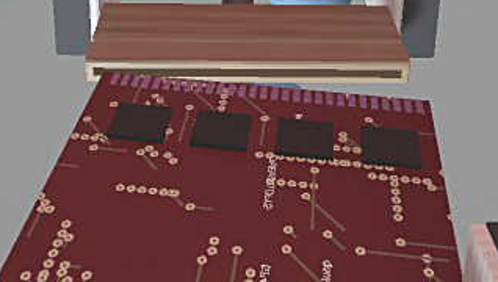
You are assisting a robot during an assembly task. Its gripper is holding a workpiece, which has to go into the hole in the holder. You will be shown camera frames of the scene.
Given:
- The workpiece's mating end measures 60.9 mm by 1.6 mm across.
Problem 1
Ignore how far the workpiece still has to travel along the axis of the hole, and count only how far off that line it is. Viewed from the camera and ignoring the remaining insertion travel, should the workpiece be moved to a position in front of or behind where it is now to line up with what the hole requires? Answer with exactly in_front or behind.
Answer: behind

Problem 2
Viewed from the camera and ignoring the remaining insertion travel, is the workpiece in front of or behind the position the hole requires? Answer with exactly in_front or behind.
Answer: in_front

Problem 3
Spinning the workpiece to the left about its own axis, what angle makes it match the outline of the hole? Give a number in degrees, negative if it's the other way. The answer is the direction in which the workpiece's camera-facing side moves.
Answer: 0

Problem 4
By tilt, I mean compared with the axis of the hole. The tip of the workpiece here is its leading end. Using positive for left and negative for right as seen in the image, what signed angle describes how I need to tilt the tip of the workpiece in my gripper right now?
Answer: 8°

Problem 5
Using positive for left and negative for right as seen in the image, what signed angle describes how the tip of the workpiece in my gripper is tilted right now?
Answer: -8°

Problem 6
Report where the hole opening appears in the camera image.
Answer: [248, 72]

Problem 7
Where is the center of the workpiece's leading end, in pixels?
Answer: [262, 88]

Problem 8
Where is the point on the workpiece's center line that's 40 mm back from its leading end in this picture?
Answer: [233, 269]

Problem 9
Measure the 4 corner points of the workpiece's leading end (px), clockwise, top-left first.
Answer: [108, 71], [423, 99], [422, 106], [109, 78]

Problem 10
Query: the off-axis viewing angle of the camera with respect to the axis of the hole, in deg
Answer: 35 degrees

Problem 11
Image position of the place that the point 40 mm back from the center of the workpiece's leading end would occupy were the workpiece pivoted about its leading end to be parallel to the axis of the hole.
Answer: [274, 271]

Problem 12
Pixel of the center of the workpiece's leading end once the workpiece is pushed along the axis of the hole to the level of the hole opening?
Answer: [260, 63]

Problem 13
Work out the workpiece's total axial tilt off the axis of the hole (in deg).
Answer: 8 degrees
